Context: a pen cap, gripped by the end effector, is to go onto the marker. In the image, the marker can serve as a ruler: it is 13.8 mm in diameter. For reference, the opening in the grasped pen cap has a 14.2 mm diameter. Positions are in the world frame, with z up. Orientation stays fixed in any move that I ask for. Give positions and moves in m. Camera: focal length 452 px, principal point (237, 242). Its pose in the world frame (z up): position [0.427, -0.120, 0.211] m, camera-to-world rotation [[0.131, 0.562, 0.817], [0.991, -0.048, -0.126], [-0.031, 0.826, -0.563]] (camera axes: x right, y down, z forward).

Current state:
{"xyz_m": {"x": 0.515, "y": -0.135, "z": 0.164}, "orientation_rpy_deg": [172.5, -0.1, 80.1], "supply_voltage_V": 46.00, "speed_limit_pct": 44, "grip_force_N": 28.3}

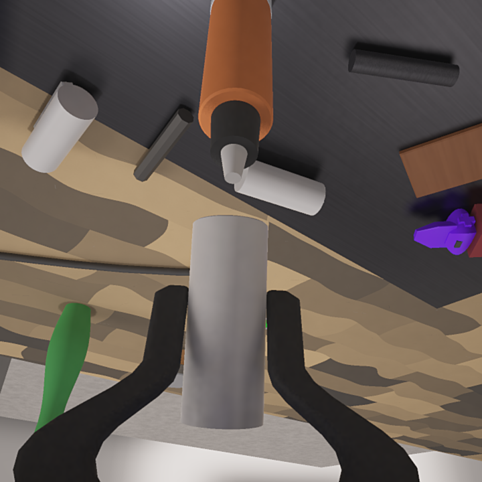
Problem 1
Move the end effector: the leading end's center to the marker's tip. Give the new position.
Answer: {"x": 0.515, "y": -0.135, "z": 0.149}
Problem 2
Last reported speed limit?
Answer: 44%
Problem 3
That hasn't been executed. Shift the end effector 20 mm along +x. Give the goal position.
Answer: {"x": 0.535, "y": -0.135, "z": 0.164}
